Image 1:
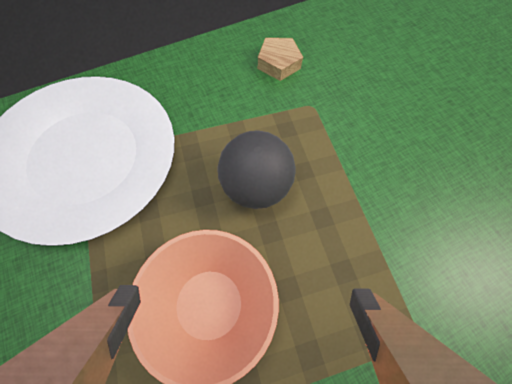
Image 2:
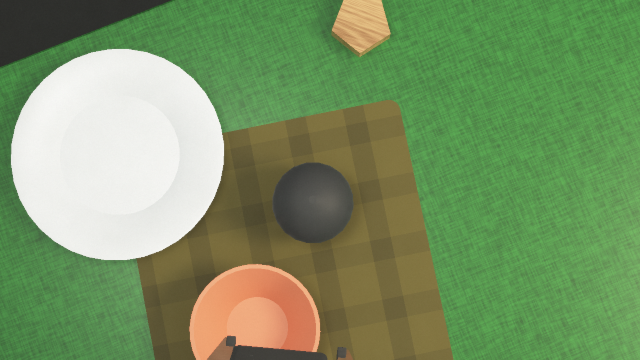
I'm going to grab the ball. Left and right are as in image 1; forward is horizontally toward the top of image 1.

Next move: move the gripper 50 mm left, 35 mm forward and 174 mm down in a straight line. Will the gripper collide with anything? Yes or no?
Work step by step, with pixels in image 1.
Path of the gripper's tip: (246, 295) to (193, 267)
Height above the table: 163 mm to -11 mm
After 131 mm, a finger hits the bowl at (142, 274).
Answer: Yes
